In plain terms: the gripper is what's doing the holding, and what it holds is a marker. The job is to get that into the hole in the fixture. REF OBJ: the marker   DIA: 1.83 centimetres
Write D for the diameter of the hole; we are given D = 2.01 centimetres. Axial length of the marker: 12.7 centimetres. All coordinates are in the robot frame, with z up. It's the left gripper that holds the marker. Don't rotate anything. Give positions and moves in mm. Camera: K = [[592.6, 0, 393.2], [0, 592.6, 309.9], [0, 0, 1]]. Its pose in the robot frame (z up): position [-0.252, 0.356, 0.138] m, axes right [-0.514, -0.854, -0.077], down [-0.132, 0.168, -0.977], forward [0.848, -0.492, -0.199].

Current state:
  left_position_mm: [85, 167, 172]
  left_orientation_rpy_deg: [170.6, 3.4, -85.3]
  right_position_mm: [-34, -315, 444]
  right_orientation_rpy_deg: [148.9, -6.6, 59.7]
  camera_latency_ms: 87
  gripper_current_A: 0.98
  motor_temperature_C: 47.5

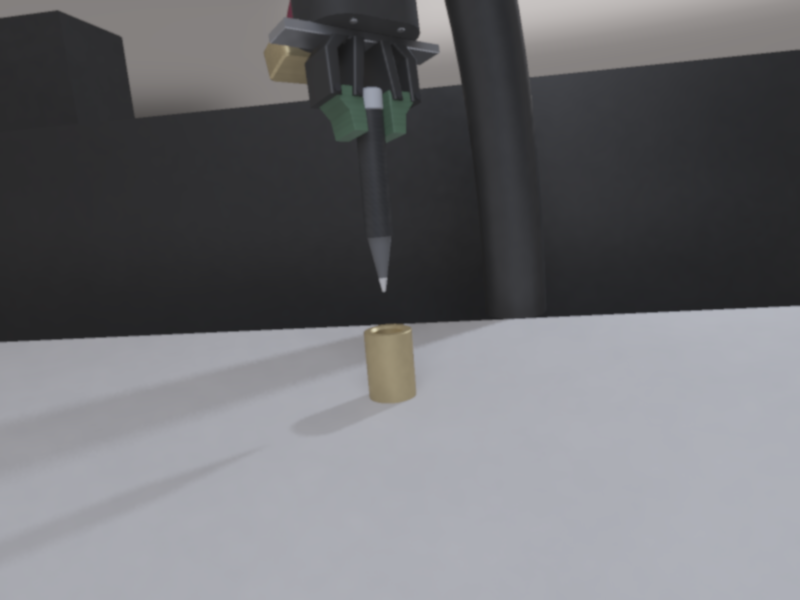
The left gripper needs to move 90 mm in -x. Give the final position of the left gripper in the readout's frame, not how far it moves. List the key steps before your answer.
Now at [85, 167, 172]
Move by [-90, 0, 0]
x: 85 - 90 = -5
y: 167 + 0 = 167
z: 172 + 0 = 172
=> [-5, 167, 172]
